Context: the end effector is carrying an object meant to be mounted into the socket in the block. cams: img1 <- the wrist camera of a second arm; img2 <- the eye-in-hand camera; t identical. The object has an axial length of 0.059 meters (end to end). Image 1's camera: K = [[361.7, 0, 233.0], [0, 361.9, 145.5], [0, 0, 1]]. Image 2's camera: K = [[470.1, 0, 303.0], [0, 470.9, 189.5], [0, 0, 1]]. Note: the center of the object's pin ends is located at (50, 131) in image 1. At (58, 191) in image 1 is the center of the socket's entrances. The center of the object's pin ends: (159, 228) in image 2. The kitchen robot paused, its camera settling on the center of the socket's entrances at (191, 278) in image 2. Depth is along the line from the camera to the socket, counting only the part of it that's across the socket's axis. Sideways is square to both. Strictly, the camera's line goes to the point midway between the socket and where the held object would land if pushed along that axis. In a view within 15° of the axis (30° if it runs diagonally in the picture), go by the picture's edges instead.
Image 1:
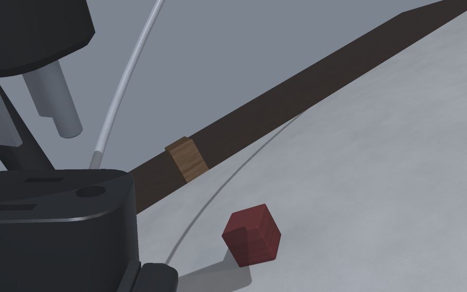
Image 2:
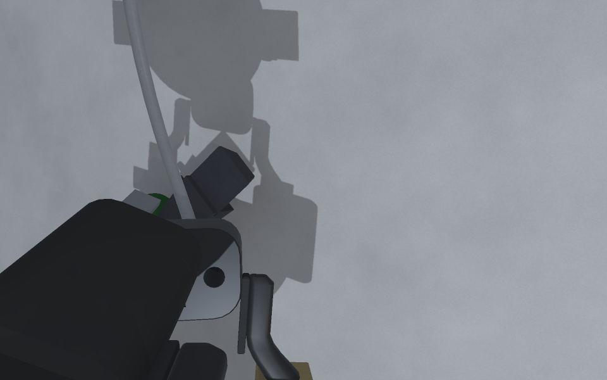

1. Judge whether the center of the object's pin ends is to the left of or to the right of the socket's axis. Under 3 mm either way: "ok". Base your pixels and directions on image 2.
Left

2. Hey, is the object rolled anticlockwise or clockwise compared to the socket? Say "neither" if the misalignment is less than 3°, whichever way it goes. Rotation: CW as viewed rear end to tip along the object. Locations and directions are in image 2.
Clockwise

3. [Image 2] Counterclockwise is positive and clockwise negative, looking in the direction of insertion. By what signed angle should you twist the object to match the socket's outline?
+24°

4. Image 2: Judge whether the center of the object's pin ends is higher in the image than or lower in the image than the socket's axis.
Higher

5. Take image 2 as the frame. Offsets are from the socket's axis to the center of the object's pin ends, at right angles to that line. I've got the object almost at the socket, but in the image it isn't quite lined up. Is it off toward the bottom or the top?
top

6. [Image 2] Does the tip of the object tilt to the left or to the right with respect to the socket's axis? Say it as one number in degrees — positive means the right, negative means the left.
8

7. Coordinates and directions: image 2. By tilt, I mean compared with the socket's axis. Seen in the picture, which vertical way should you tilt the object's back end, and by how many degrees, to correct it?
Up, 15°

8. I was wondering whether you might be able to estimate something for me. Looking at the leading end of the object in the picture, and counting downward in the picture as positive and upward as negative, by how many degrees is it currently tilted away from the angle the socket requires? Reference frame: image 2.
-15°
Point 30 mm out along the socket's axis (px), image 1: (37, 22)
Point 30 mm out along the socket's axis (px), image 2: (173, 317)
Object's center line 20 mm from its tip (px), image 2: (128, 269)
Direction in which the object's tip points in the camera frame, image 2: [0.02, -0.33, 0.94]
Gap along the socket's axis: 0.8 cm
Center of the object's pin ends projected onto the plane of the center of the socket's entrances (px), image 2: (165, 223)
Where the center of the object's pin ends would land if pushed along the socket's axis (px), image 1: (54, 166)

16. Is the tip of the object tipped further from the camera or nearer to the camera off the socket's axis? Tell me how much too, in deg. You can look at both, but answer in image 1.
11° further

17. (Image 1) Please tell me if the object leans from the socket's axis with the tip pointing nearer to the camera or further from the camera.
Further
